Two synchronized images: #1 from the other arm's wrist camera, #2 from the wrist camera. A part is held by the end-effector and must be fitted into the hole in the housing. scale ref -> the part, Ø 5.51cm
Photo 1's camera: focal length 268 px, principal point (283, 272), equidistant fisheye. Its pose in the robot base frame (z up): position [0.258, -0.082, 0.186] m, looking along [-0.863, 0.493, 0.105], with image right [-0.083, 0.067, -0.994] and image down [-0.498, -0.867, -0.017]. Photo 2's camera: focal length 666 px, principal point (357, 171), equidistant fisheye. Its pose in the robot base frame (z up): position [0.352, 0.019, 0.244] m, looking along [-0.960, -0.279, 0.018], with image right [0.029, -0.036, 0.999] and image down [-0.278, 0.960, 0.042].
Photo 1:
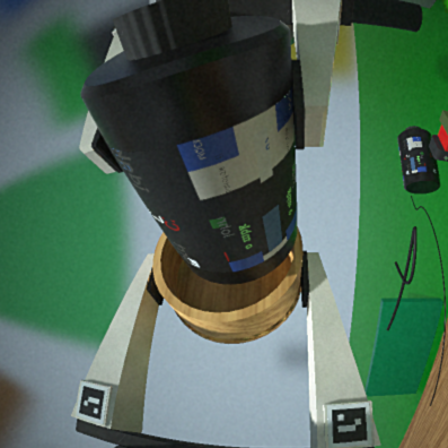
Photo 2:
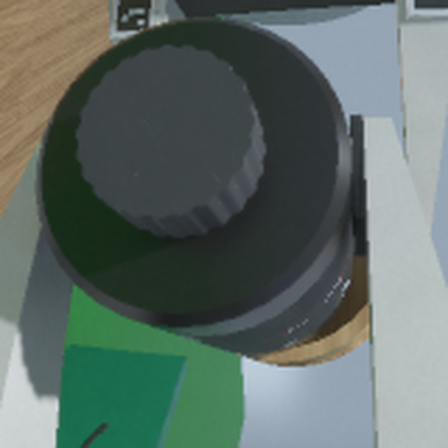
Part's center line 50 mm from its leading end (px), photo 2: (223, 213)

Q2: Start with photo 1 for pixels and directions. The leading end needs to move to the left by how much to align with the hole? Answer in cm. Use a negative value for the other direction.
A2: 0.76

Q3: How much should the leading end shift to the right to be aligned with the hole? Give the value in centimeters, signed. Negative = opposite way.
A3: -0.76
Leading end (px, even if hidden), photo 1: (237, 232)

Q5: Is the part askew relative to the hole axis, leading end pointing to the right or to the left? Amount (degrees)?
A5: Right, 3.8°

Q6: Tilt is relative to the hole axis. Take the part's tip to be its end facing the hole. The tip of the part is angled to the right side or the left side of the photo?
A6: It is angled to the right side.
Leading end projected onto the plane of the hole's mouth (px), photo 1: (238, 235)
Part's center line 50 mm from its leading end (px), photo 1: (208, 142)

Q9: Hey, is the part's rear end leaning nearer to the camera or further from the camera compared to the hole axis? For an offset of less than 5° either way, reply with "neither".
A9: neither

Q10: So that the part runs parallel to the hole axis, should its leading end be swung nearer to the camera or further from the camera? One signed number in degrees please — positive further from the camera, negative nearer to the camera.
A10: -1.2
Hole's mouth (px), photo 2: (278, 238)

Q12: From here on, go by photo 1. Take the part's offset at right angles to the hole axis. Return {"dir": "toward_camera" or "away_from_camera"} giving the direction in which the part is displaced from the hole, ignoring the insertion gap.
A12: {"dir": "away_from_camera"}
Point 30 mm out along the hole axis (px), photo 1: (210, 201)
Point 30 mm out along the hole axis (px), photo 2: (258, 215)
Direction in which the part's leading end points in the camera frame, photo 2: [0.00, 0.32, 0.95]
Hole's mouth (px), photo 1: (224, 247)
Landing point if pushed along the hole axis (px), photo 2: (258, 261)
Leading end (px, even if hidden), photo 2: (256, 259)
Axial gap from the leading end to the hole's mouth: 0.29 cm

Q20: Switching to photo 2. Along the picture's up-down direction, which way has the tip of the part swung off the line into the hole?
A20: Downward

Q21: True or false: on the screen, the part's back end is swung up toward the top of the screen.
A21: True
